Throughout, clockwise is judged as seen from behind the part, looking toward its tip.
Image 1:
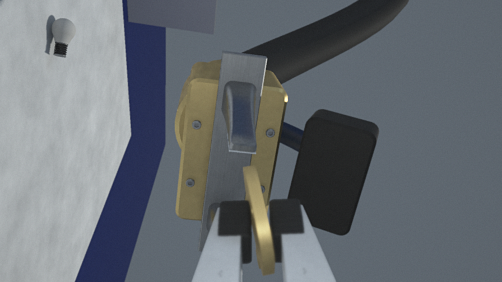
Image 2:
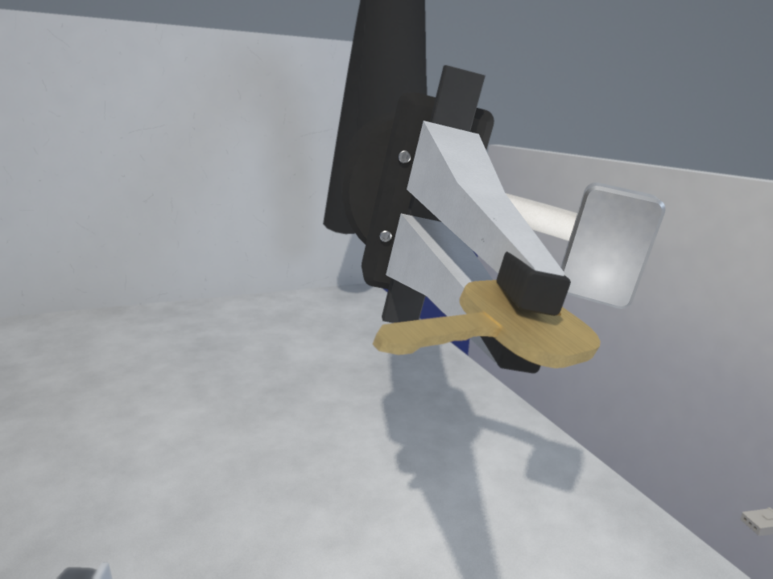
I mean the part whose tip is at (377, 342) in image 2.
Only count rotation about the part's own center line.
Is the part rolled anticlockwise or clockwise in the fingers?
anticlockwise
